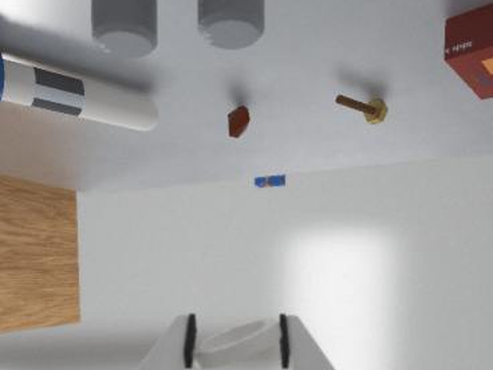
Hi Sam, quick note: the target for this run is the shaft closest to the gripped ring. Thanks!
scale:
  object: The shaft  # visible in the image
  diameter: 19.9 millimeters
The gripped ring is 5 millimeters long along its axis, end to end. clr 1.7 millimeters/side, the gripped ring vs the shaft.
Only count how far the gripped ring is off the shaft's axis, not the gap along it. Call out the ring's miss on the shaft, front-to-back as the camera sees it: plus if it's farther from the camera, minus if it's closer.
+4.4 mm

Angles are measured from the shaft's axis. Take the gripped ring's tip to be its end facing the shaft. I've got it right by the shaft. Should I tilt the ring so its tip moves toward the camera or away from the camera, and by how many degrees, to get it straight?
Tip away from the camera, 4°

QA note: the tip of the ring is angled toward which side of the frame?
Left

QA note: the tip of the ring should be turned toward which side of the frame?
Right
